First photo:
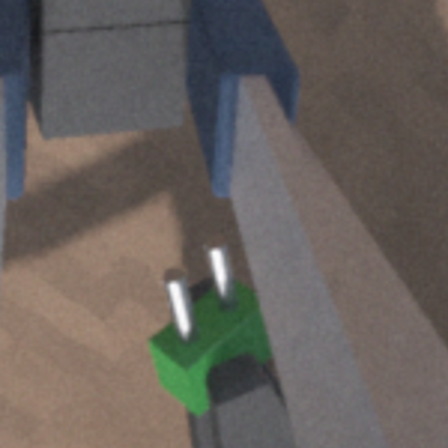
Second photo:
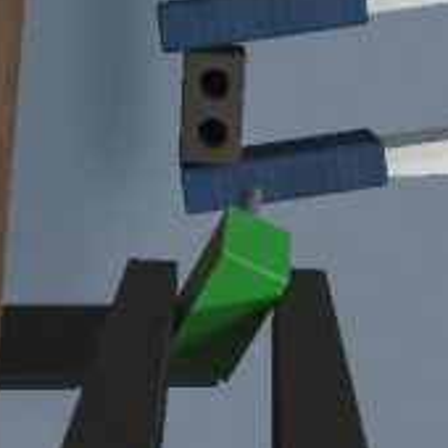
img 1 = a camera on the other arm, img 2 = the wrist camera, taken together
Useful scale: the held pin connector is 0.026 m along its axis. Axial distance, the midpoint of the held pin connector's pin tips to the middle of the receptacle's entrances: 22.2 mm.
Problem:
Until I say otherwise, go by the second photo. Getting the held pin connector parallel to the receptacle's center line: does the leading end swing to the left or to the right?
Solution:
left
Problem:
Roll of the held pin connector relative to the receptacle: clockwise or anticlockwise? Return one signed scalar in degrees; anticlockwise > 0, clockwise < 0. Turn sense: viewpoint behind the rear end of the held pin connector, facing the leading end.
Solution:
-24
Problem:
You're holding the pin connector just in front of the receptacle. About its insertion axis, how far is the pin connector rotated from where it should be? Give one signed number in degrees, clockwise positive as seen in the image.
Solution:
+24°
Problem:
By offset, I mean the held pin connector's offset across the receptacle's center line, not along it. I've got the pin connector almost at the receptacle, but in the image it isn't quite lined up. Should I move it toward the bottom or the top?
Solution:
top
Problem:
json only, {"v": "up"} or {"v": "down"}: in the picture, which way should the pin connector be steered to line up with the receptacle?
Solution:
{"v": "up"}
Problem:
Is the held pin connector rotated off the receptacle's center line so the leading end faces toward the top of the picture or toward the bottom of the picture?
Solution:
up
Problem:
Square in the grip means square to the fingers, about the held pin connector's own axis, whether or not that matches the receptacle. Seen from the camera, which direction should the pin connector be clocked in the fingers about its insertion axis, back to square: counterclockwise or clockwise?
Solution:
counterclockwise
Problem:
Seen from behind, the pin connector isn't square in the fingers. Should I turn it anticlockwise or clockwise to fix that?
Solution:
anticlockwise
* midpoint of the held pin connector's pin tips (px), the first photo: [194, 258]
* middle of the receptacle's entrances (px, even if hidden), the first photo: [103, 115]
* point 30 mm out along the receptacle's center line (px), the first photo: [96, 291]
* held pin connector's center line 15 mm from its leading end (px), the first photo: [210, 325]
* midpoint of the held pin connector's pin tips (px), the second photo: [238, 218]
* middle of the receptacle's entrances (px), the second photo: [212, 109]
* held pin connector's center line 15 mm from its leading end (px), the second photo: [230, 272]
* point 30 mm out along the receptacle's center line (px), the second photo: [209, 137]
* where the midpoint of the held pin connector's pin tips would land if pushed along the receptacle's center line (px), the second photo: [237, 188]
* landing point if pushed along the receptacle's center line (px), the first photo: [208, 123]
